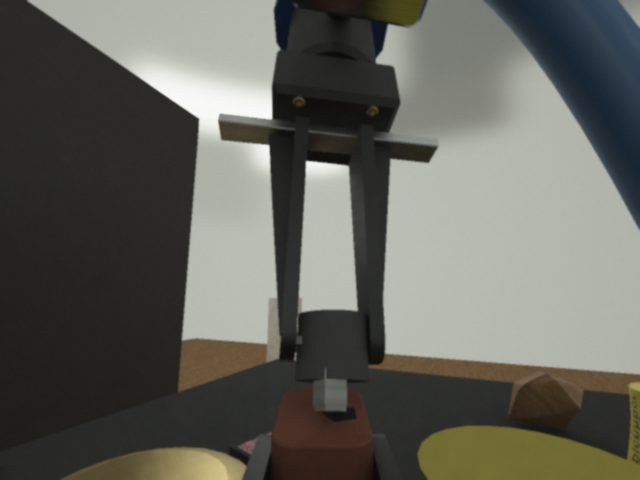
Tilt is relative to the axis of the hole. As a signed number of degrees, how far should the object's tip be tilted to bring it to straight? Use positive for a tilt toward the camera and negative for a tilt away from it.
-26.8°

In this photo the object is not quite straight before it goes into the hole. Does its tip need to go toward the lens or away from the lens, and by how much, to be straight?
Away from the lens, 26.8°

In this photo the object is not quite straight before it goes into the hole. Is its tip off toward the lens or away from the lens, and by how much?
Toward the lens, 26.8°

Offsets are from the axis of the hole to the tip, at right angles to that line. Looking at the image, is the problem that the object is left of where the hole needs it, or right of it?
It's left of it.

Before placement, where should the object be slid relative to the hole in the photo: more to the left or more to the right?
It should be slid more to the right.

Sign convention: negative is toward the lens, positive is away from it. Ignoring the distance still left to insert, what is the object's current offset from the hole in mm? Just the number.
-4.5
